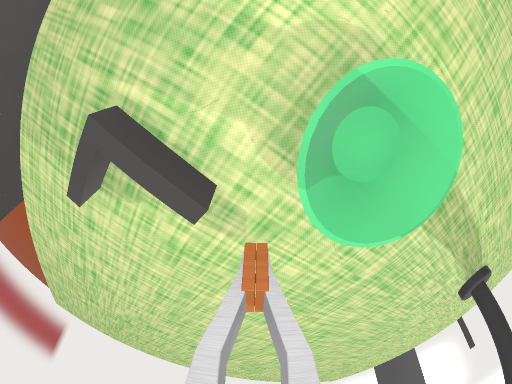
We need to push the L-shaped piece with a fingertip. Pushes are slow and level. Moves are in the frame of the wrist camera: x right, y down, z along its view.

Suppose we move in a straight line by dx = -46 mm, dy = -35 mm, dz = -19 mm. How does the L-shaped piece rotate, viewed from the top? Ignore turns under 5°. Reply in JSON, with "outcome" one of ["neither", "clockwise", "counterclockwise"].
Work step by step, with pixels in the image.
The push goes from (255, 255) to (179, 207).
In the image, it goes mostly left.
The center of mass is at (123, 162). Projected to the push's height, it's at (117, 167).
The push's line passes through the center of mass.
Pushing left, through the center of mass, slides it with almost no turn.
Answer: {"outcome": "neither"}
